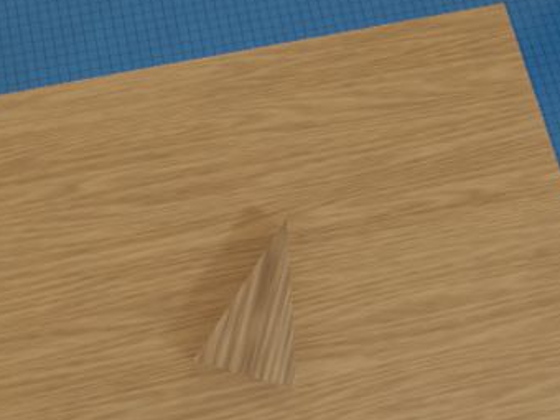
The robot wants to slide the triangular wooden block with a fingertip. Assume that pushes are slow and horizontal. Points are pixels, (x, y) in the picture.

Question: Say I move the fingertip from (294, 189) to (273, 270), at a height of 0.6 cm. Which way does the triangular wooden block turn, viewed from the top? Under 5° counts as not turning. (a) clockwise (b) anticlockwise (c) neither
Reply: c

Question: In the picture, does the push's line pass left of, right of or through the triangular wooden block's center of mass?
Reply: Through it
